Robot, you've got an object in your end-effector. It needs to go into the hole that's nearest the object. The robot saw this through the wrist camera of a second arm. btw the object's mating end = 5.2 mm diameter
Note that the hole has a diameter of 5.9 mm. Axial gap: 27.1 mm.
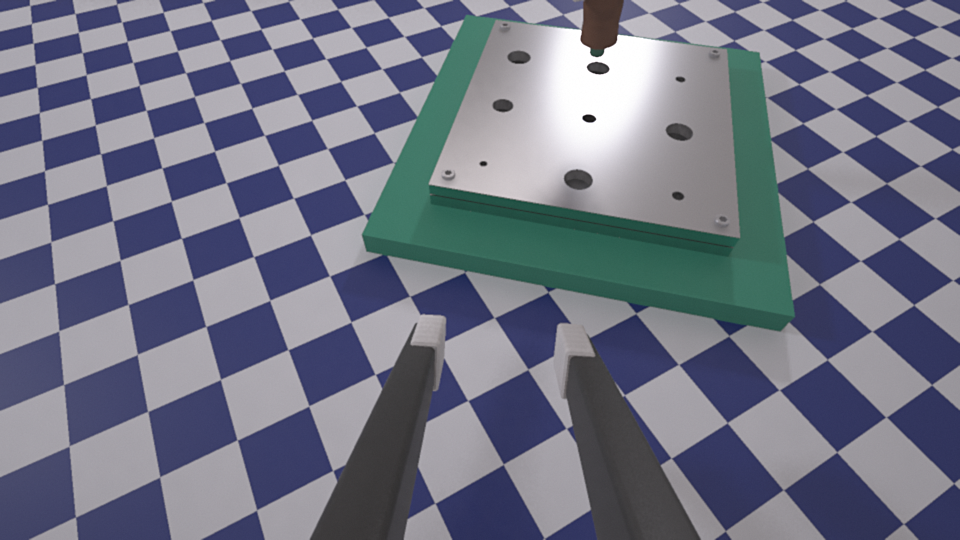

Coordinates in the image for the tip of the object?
(596, 54)

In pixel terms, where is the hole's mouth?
(589, 118)

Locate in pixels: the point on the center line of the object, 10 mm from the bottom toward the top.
(600, 25)

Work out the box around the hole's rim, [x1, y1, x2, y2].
[581, 113, 596, 123]

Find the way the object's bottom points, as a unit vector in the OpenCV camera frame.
[0.06, 0.61, 0.79]

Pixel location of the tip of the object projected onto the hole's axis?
(602, 53)

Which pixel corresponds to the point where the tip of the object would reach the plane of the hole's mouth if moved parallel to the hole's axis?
(583, 119)

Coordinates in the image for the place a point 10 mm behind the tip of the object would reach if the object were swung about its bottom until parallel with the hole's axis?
(602, 25)

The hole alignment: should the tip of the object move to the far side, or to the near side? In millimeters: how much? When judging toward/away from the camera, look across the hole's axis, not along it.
Far side, 1.2 mm

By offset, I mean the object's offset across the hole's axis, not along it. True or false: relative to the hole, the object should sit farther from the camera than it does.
True
